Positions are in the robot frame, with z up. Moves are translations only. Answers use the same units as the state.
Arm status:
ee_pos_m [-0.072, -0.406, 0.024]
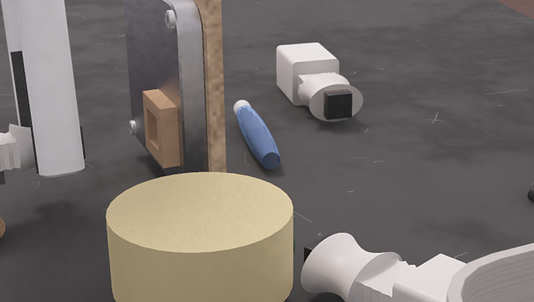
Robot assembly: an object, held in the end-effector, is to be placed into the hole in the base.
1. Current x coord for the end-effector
-0.072 m
